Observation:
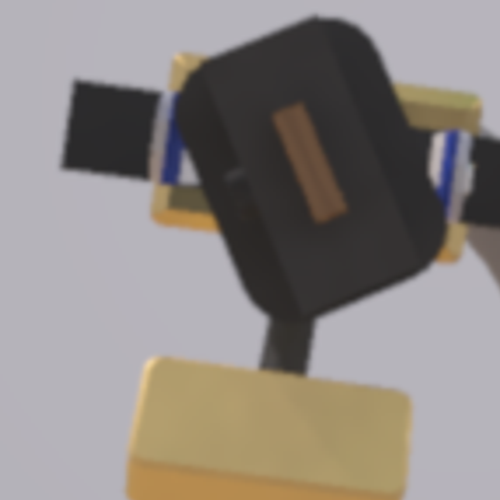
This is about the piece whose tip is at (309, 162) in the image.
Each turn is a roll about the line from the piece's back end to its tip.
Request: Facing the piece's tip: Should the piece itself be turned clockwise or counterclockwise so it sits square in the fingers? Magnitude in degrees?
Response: clockwise, 30°

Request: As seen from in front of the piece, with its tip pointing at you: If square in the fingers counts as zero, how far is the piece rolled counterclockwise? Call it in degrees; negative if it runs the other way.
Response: 30

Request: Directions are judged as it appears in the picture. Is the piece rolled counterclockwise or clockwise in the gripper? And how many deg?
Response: counterclockwise, 30°

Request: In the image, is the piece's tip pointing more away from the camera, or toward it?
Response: toward

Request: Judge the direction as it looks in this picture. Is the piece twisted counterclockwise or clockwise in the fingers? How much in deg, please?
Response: counterclockwise, 30°
